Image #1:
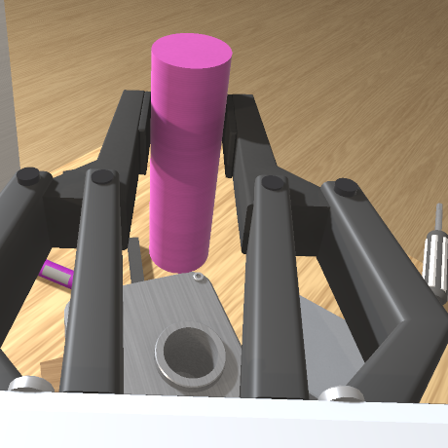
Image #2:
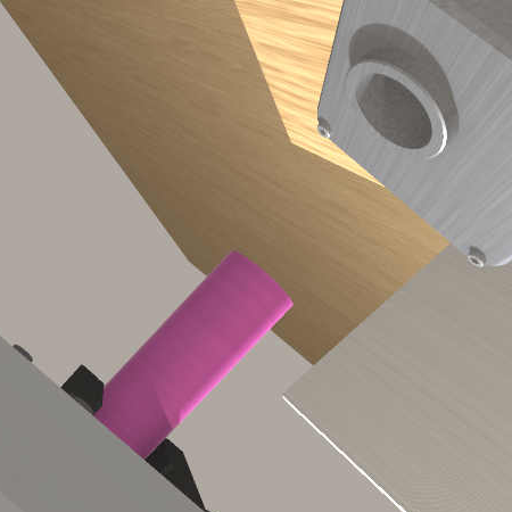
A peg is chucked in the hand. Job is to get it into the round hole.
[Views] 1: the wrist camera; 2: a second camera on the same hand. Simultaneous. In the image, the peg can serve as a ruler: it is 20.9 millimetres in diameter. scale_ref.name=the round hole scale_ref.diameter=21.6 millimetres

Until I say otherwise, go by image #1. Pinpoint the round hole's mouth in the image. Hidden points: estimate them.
(190, 351)
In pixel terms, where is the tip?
(178, 249)
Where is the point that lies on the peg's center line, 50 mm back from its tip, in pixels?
(186, 133)
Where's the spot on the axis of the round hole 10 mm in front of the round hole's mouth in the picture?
(194, 337)
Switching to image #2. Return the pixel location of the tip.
(260, 278)
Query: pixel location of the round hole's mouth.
(392, 112)
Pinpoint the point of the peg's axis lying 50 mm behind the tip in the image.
(127, 419)
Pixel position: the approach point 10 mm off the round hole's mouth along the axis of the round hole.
(358, 143)
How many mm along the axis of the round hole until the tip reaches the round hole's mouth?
44.7 mm
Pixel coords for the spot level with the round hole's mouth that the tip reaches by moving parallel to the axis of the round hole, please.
(395, 155)
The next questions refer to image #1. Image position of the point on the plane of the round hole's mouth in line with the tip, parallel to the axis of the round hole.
(166, 324)
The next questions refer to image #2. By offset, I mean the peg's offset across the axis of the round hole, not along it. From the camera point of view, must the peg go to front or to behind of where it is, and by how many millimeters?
To front, 12.9 mm
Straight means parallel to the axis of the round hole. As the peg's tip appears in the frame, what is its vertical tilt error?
Tip tilted up
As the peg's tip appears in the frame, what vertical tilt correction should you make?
Tip tilted down
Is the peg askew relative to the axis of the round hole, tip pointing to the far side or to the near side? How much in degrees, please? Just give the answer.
Near side, 1°
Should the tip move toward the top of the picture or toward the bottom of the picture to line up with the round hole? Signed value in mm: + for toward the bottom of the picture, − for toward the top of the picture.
-8.0
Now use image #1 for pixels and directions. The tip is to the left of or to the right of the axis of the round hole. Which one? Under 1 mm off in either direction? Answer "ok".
Left
